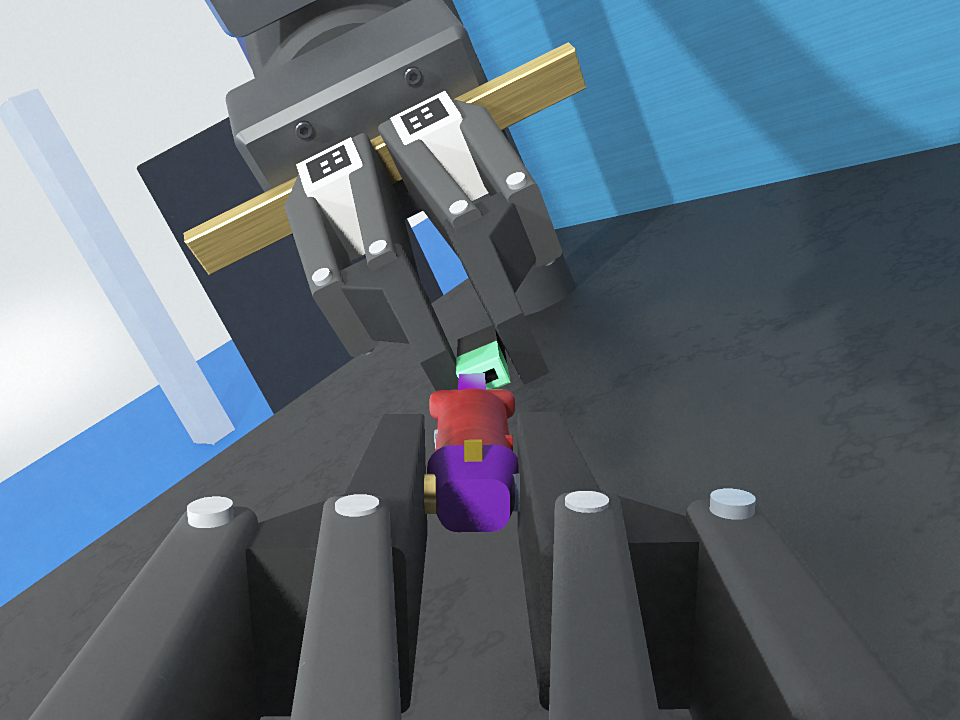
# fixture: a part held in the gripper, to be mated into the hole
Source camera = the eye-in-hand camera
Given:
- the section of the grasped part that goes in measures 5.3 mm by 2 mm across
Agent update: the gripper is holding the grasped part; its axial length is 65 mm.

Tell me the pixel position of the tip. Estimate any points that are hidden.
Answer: (471, 377)

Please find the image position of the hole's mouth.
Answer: (483, 378)

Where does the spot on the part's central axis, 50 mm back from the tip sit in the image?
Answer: (473, 466)

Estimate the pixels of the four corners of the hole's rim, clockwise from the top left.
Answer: (467, 378), (494, 367), (498, 378), (472, 389)

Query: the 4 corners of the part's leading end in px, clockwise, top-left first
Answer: (458, 373), (484, 372), (484, 382), (458, 382)

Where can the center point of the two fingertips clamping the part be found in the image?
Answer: (471, 474)

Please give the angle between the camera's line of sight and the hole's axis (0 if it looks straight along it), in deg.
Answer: 15.7°

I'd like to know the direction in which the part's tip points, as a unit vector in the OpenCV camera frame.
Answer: [-0.01, -0.25, 0.97]

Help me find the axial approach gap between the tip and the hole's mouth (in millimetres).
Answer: 1.0 mm

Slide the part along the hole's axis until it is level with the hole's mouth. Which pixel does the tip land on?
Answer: (471, 376)

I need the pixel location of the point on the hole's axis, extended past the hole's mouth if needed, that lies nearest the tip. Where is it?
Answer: (483, 379)

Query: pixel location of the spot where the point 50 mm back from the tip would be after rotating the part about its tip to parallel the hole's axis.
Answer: (473, 466)

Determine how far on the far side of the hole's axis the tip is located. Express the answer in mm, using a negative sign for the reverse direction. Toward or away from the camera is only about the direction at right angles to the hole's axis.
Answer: -0.6

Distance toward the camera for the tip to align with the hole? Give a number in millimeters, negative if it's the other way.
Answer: -0.6

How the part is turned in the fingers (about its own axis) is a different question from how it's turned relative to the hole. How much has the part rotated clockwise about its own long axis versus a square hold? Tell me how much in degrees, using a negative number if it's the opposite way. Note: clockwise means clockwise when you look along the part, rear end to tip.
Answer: 0.0

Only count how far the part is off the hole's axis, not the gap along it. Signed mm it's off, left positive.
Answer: 2.4 mm

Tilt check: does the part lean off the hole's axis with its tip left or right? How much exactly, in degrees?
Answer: 0.0°

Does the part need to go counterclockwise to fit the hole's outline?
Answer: Yes

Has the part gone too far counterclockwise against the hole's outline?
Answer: No

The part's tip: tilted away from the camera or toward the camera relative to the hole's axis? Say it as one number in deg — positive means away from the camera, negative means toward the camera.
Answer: 0.0

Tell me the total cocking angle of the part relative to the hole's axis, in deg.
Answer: 0.0°
